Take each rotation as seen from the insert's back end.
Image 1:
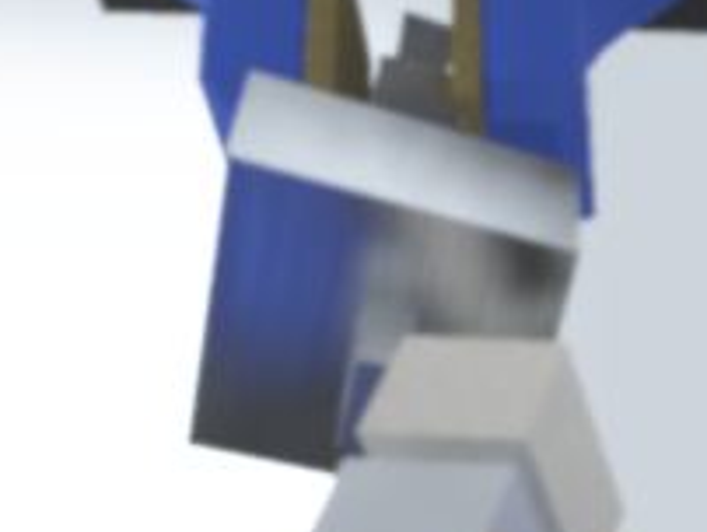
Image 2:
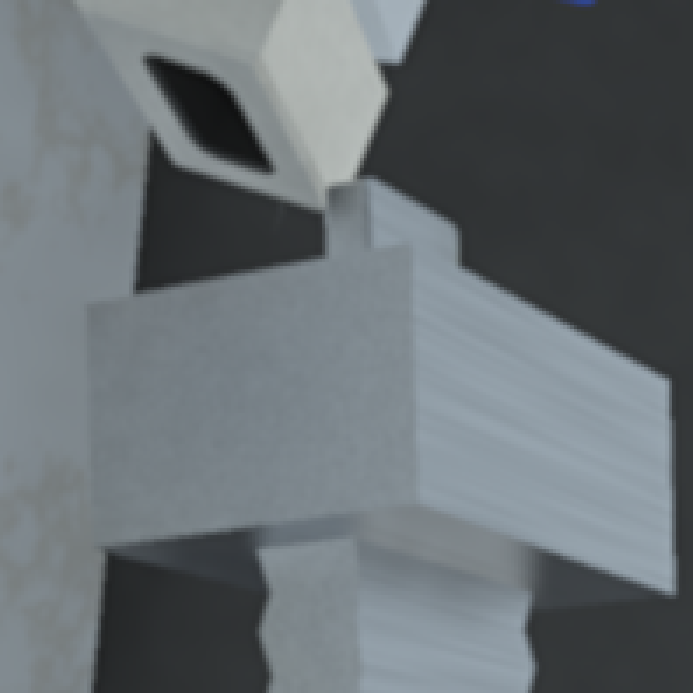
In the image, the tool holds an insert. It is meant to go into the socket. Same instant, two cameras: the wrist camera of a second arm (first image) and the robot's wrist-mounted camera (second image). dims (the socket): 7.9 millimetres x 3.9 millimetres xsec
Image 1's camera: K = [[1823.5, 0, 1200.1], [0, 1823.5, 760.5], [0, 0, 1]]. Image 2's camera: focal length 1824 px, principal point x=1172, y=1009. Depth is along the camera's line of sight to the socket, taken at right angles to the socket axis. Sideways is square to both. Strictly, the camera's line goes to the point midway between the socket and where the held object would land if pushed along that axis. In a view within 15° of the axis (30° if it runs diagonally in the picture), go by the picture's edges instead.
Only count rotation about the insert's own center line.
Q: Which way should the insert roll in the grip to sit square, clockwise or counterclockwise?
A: Clockwise
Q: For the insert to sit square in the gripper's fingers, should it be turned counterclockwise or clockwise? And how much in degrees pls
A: Clockwise, 17.8°
